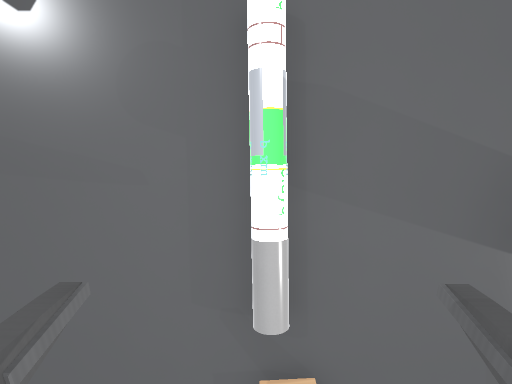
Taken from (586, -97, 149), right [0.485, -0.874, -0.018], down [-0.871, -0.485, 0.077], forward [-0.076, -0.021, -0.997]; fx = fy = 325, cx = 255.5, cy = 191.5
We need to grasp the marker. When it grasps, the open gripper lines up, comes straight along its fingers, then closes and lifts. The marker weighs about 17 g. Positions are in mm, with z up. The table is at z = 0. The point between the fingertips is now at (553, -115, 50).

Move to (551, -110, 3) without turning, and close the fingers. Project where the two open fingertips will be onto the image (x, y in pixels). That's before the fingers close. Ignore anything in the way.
(132, 247) and (369, 248)

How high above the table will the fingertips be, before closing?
3 mm

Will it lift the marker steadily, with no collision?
Yes.
